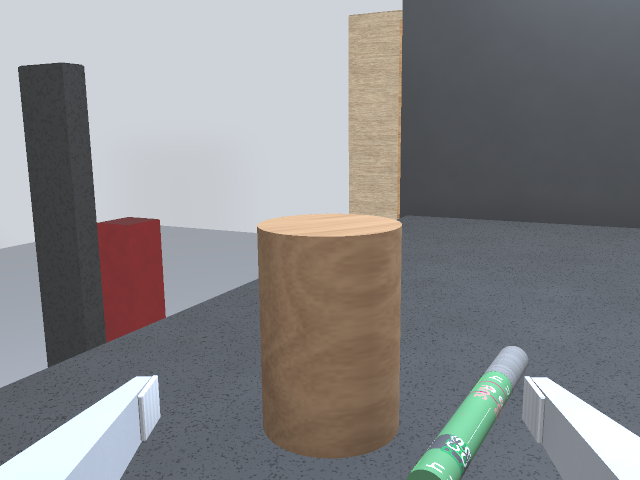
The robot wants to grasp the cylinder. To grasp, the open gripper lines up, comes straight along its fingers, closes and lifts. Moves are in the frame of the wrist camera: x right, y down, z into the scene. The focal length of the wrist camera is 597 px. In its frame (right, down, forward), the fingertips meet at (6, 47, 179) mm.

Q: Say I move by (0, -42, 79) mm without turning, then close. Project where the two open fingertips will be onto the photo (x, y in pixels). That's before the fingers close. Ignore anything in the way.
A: (208, 251) and (460, 250)

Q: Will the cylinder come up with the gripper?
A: Yes.
